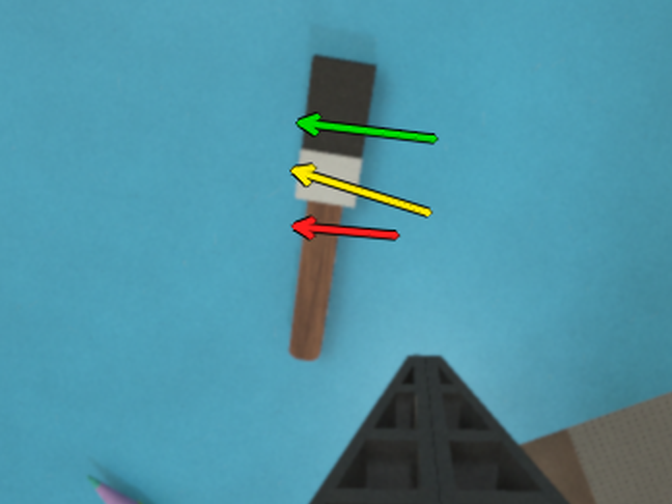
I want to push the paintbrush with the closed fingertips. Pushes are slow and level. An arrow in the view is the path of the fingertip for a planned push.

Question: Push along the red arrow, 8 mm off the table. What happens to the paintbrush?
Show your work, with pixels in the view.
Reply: The push goes from (395, 235) to (296, 226).
In the view, it goes mostly left.
The center of mass is at (325, 205).
The push's line passes below the center of mass.
Pushing left, below the center of mass, turns it clockwise.
Answer: It slides, and turns clockwise by about 20° (seen from above).
